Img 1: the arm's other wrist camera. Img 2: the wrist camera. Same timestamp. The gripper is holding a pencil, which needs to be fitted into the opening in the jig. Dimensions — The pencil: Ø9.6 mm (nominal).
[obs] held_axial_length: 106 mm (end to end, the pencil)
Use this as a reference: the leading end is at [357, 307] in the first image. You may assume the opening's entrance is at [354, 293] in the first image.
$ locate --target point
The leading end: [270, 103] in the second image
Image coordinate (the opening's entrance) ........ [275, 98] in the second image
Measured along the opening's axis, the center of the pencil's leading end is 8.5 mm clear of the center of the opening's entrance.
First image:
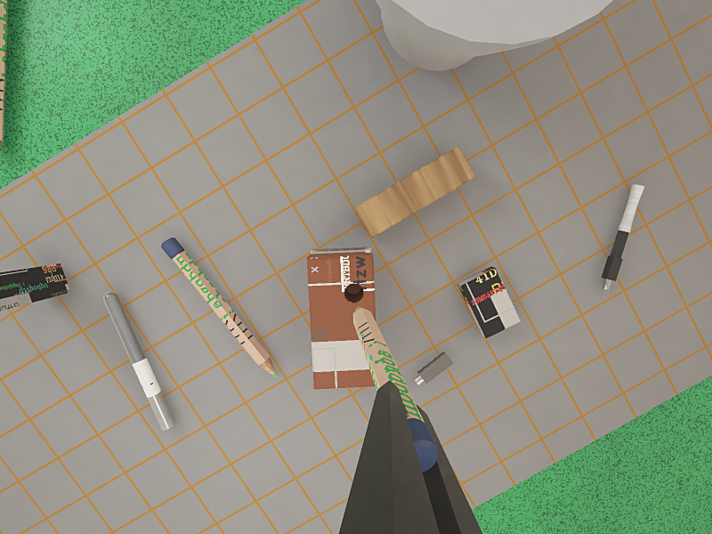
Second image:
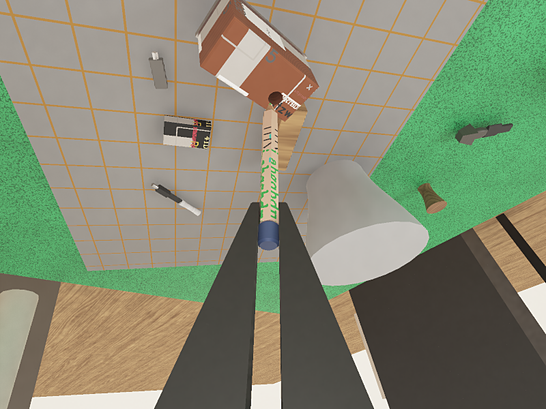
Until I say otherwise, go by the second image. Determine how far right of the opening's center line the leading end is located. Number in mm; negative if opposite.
-4.3
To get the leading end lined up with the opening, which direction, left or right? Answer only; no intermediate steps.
right
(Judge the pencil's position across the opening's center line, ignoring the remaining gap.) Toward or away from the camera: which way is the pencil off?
Toward the camera
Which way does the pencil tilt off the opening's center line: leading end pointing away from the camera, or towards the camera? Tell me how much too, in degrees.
away, 3.8 deg
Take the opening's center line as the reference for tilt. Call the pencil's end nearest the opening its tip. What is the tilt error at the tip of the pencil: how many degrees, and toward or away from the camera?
3.8° away from the camera
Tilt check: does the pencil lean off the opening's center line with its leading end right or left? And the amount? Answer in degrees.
right, 9.8 deg
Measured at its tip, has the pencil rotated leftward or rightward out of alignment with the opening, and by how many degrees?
Rightward, 9.8°
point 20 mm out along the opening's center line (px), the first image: [355, 300]
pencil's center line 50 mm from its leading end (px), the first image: [377, 353]
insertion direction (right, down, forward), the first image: [-0.03, -0.11, 0.99]
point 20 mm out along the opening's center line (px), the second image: [281, 116]
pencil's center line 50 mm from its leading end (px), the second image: [269, 156]
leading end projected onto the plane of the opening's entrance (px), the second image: [268, 95]
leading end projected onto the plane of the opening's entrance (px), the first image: [357, 303]
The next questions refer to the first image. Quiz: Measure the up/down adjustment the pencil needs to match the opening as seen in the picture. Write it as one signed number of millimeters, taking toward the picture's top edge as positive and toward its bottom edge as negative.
+5.5 mm
